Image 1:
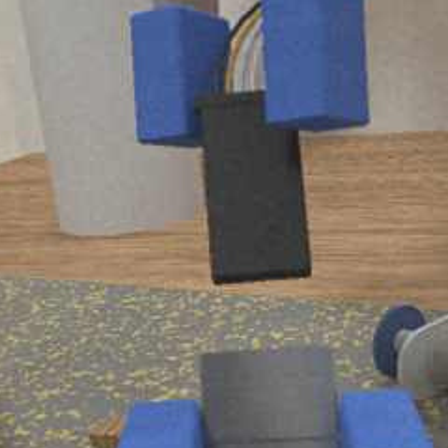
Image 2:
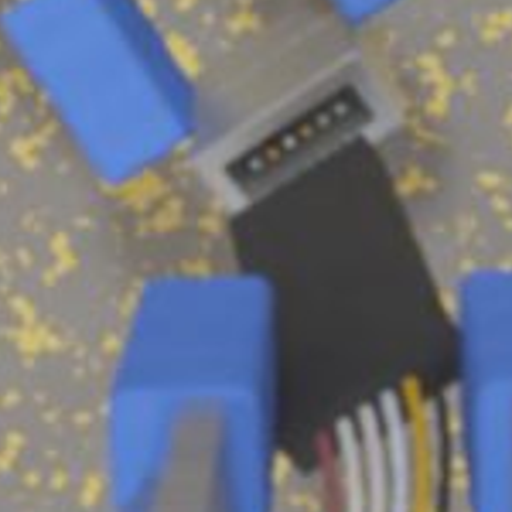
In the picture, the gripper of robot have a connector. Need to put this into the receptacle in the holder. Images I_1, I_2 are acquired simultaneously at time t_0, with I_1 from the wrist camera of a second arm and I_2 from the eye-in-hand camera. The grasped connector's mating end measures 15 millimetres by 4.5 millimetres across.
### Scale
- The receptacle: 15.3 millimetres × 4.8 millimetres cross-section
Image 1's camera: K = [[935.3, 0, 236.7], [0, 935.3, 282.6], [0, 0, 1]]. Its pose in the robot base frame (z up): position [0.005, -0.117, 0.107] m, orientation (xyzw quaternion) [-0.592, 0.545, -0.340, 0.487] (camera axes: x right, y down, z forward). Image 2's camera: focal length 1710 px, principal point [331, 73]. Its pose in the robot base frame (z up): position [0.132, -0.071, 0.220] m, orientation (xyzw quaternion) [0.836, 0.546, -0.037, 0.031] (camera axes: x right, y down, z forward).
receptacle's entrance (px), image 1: [266, 348]
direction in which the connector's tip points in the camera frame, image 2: [-0.20, -0.49, 0.85]
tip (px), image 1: [262, 278]
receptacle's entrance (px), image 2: [298, 143]
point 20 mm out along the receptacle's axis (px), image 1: [259, 215]

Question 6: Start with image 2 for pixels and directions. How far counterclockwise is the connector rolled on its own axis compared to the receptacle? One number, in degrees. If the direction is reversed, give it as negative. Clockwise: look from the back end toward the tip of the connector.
-1
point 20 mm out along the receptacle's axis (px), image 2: [309, 236]
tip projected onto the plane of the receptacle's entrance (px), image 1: [265, 348]
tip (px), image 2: [305, 189]
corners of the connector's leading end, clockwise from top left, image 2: [223, 218], [361, 128], [386, 161], [250, 249]

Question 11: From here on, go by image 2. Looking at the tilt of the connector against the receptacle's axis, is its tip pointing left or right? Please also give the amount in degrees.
7 degrees left

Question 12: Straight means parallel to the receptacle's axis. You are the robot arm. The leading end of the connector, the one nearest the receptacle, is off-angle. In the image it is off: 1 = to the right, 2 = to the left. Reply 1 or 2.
2
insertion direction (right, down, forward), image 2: [-0.06, -0.36, 0.93]

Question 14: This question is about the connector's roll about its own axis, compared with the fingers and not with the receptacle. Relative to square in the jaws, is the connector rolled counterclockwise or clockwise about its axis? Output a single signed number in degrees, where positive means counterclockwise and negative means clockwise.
30

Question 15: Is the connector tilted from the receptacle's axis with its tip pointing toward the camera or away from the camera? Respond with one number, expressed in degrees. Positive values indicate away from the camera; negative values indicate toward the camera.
-9
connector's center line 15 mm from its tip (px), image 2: [338, 288]

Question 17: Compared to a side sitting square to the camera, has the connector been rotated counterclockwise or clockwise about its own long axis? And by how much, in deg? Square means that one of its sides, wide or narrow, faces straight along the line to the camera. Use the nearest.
17 degrees counterclockwise
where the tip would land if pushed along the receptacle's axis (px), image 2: [299, 143]
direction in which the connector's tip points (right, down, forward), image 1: [0.07, 0.96, -0.28]

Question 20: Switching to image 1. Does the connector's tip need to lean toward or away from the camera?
It needs to lean away from the camera.
